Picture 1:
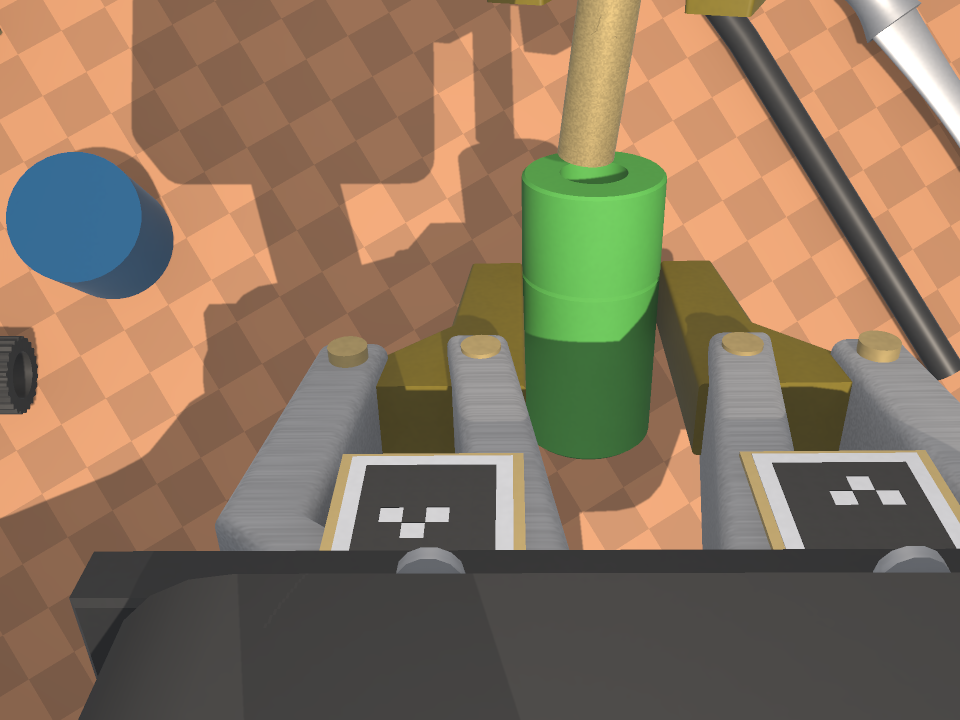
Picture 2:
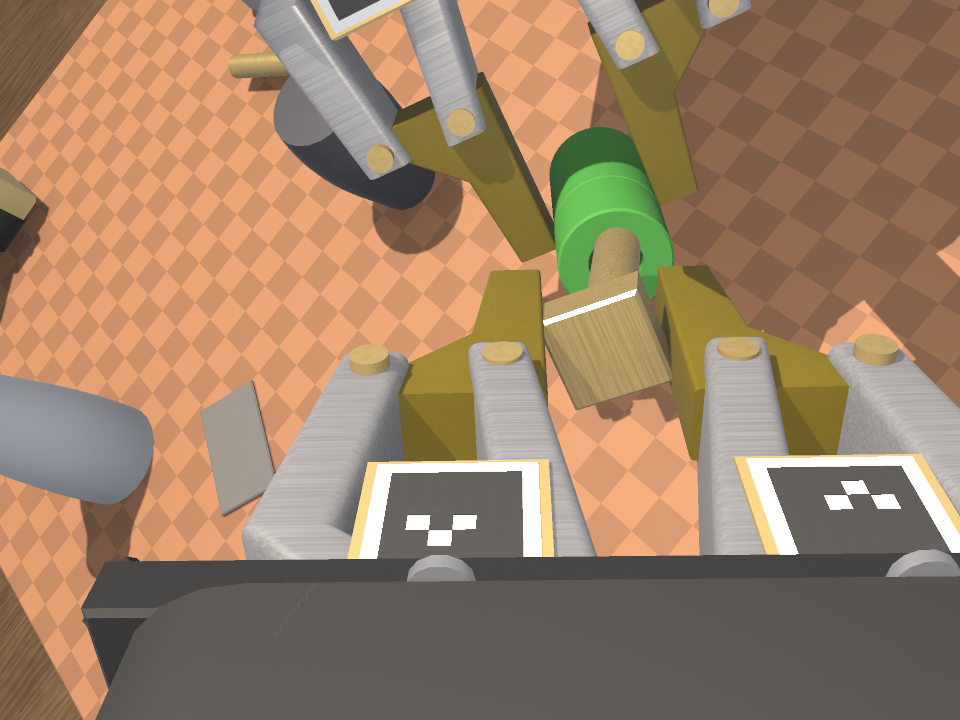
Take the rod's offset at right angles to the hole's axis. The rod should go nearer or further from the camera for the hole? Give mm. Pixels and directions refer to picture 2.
Further, 4.3 mm.
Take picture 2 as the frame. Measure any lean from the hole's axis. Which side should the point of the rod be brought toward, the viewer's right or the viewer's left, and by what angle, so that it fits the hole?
The viewer's left, 7°
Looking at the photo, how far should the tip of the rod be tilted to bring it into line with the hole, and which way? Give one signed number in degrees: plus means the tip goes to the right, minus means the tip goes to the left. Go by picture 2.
-7°
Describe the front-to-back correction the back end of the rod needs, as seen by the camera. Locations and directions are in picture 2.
Leaning away from the camera
